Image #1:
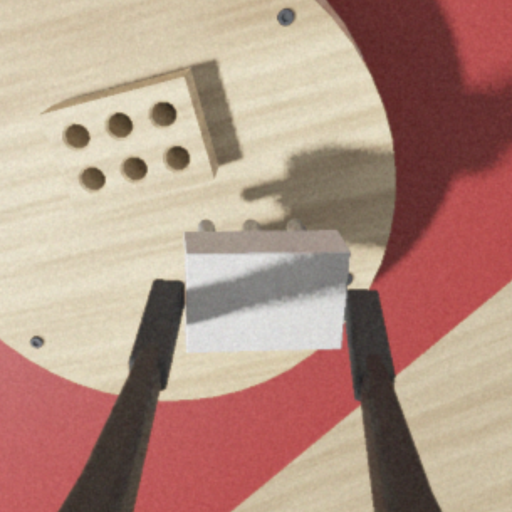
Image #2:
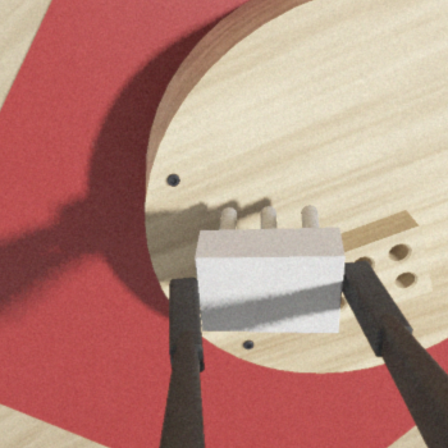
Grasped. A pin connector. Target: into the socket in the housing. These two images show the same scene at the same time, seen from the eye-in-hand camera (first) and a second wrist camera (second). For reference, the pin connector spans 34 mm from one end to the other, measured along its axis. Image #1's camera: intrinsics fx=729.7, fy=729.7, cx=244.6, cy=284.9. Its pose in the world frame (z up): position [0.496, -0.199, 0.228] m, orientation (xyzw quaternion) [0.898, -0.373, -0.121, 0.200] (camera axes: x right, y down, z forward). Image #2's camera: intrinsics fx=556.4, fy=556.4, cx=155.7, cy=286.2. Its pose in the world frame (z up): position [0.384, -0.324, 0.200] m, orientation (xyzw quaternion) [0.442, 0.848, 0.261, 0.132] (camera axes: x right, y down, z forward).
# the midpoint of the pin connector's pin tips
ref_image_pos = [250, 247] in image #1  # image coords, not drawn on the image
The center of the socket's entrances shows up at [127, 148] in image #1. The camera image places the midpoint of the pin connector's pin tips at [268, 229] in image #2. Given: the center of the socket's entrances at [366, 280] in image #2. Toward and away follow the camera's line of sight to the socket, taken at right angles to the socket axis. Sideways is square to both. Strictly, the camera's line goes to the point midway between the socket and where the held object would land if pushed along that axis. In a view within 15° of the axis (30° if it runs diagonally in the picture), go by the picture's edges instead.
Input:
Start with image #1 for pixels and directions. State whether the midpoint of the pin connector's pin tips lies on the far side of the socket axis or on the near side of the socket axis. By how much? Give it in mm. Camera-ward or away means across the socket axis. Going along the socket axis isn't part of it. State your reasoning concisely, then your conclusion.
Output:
Image #1: leading end at [250, 247], socket at [127, 148]
Image #2: leading end at [268, 229], socket at [366, 280]
Let g be the gap along the axis, d the offset away from image #1's camera, and s the offset to the right in image #1
s ≈ 39.9 mm
In image #1 it looks 1.1 mm out along the axis: 0.35 g + 0.9 d - 0.27 s = 1.1
In image #2 it looks -27.6 mm out along the axis: 0.63 g - 0.52 d - 0.58 s = -27.6
Solving: g = 2.9 mm, d = 12.1 mm
Answer: far side, 12.1 mm
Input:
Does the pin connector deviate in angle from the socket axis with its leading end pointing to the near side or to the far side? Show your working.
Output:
Leading end at [250, 247]
30 mm back along its center line: [264, 295]
If it were straight, that would be at [242, 299]
The difference has a component of 10.9 px to the near side
At about 3.81 px/mm, that's 10.9 / 3.81 = 2.9 mm
Its tail end leans asin(2.9 / 30) = 6° that way, so its leading end points to the far side
Answer: far side
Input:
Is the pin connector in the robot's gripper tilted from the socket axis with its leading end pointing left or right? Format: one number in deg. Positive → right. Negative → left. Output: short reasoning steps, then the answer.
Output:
Leading end at [250, 247]
30 mm back along its center line: [264, 295]
If it were straight, that would be at [242, 299]
The difference has a component of 19.4 px right
At about 4.22 px/mm, that's 19.4 / 4.22 = 4.6 mm
Its tail end leans asin(4.6 / 30) = 9° that way, so its leading end points left
Answer: -9
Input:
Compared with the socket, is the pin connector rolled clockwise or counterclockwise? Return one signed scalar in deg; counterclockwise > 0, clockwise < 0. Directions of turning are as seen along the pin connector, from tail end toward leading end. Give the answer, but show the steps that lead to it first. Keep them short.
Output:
Across its leading end, its midline runs from [199, 248] to [299, 247]
Matched to the socket, that would run from [201, 261] to [298, 233]
So it's rolled about 17° clockwise
Answer: -17
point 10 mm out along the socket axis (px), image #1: [119, 159]
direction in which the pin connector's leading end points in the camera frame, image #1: [-0.11, -0.42, 0.90]
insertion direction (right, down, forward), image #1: [0.07, -0.45, 0.89]
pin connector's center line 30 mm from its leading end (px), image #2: [268, 287]
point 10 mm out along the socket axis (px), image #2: [376, 297]
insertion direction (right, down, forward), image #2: [-0.01, -0.56, 0.83]
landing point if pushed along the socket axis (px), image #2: [267, 225]
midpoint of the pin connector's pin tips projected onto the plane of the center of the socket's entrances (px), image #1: [250, 243]
